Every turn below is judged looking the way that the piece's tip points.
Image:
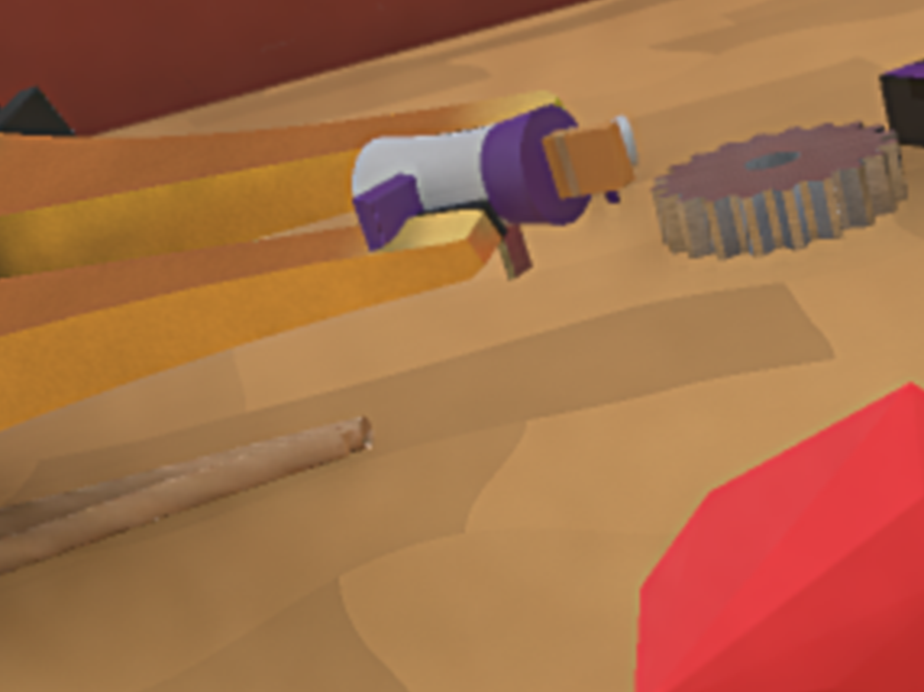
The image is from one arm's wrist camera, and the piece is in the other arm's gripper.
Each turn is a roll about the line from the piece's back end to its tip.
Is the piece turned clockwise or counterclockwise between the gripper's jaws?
counterclockwise
